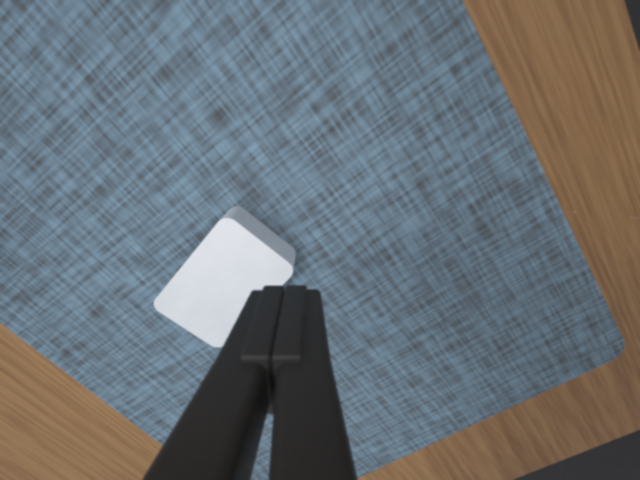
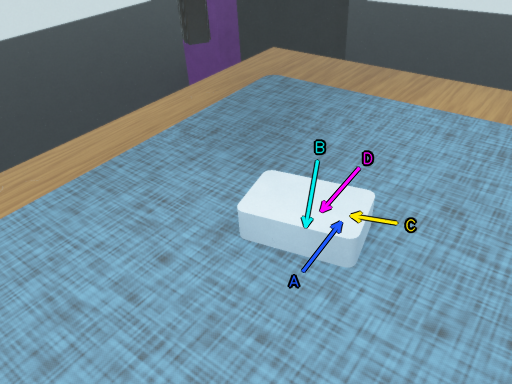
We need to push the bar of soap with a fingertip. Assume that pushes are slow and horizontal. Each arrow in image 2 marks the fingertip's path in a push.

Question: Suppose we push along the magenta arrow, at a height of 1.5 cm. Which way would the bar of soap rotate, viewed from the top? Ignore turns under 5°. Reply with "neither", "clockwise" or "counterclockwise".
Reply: clockwise
